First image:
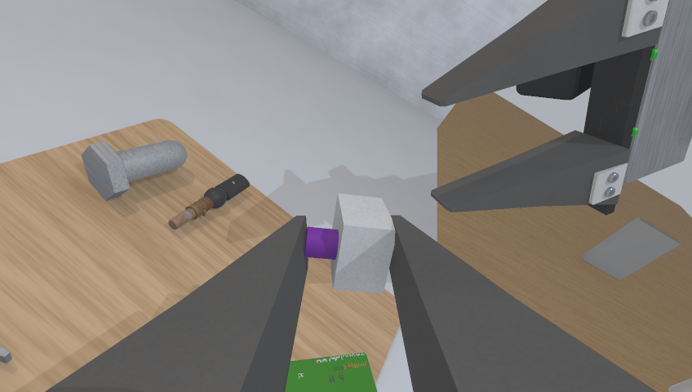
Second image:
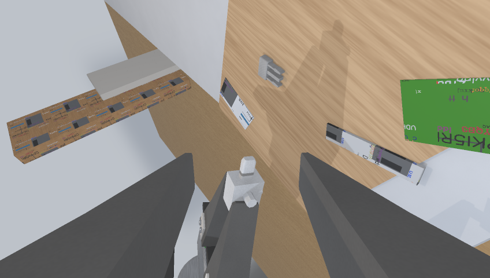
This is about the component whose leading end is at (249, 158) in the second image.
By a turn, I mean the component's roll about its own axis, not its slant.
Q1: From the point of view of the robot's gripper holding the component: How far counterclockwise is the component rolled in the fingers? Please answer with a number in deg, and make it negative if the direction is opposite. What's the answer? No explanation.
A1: -9.2
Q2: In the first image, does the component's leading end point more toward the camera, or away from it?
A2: Away
